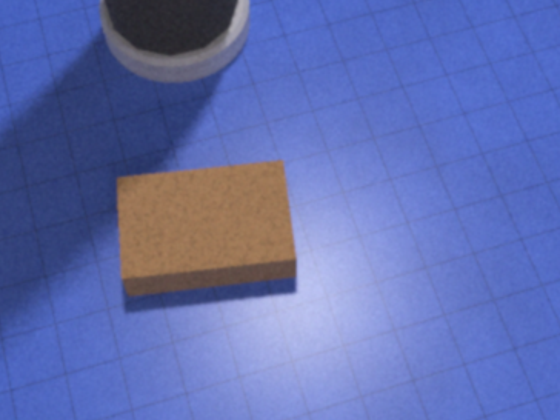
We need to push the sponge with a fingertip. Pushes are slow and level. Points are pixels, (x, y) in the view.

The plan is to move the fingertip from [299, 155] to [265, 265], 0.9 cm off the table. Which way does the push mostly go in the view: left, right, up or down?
down

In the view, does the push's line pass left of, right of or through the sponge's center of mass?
Right of it

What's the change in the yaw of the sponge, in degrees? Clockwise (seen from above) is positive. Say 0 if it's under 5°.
42
